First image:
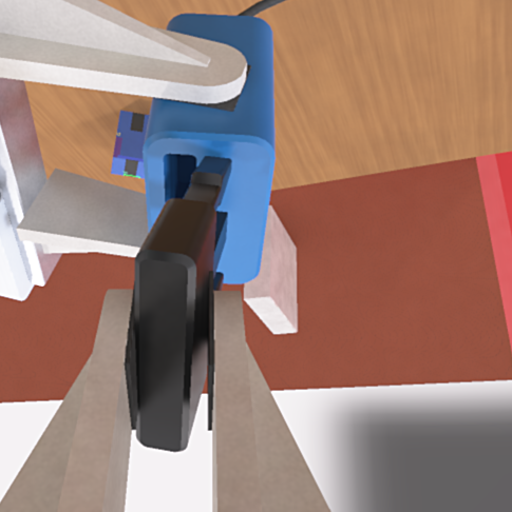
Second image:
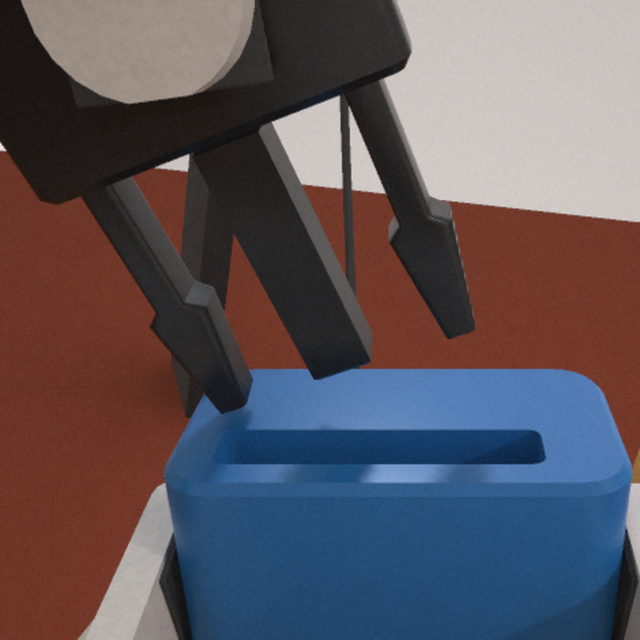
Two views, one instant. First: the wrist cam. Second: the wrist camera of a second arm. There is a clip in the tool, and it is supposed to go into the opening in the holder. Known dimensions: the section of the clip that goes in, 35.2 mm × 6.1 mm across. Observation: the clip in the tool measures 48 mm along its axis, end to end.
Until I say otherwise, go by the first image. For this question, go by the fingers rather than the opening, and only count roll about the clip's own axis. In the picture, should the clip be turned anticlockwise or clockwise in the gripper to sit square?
anticlockwise
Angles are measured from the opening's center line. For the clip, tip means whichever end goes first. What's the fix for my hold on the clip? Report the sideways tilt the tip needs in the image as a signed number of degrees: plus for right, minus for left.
-8°
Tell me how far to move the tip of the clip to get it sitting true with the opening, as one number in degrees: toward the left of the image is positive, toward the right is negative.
8°
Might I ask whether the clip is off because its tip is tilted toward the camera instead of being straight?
No
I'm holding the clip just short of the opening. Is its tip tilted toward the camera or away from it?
Away from the camera.
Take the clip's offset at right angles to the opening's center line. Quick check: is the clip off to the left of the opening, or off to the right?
It's off to the right.
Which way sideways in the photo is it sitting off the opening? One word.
right
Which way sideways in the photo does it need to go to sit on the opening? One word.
left
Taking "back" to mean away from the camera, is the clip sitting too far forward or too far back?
too far forward
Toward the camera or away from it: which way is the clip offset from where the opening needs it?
Toward
